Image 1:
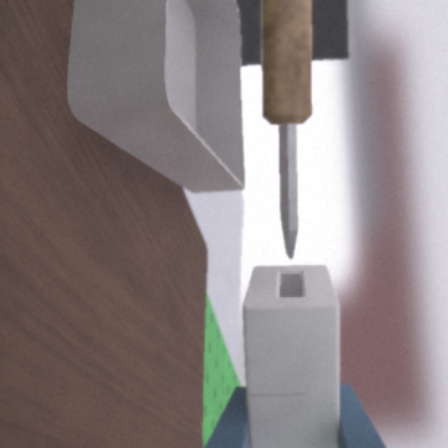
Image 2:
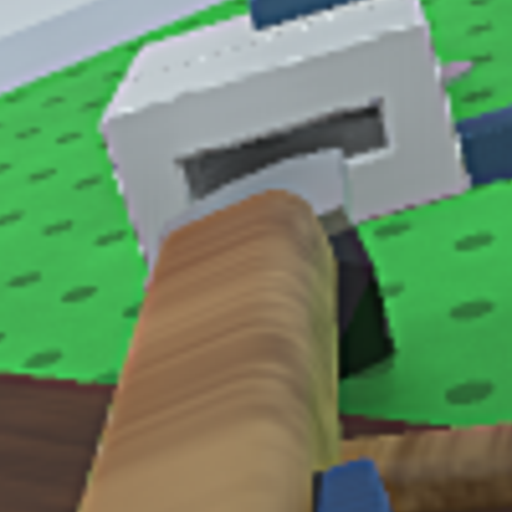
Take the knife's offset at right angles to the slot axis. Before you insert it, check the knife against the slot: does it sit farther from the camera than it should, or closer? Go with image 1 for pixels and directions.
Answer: Farther
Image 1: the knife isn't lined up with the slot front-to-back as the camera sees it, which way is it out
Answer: back, away from the camera
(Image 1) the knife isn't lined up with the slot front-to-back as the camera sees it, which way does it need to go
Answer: forward, toward the camera
